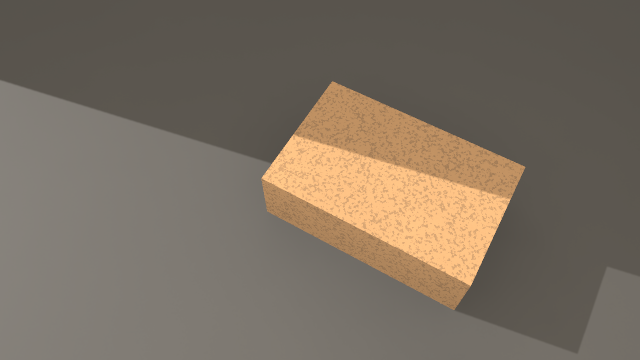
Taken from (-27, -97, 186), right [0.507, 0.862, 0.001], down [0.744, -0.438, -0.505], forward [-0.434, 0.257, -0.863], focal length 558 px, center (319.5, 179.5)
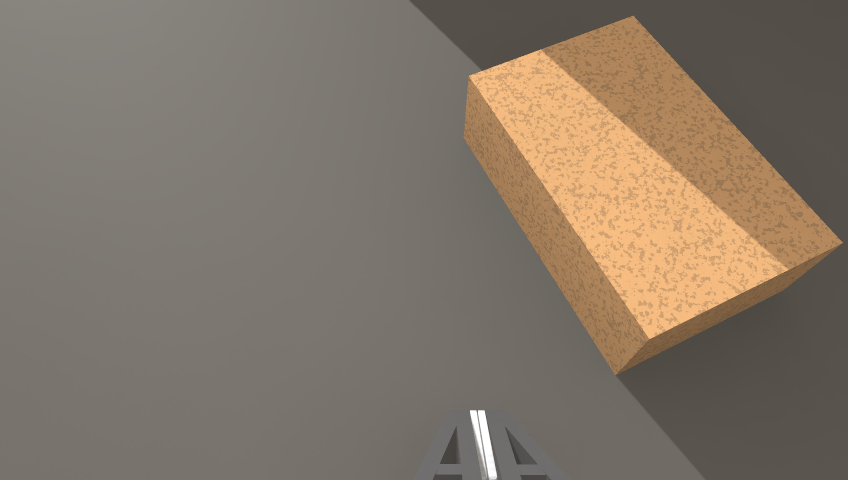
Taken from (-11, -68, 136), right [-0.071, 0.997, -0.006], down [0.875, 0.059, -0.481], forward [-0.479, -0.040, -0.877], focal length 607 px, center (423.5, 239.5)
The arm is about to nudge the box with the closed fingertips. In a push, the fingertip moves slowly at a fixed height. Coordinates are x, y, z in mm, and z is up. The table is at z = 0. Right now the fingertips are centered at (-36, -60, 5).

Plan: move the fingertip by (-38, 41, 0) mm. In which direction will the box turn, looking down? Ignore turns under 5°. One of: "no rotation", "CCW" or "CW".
CCW

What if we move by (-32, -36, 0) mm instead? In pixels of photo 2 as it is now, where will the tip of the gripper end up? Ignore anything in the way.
(329, 291)

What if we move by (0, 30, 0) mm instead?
(622, 452)
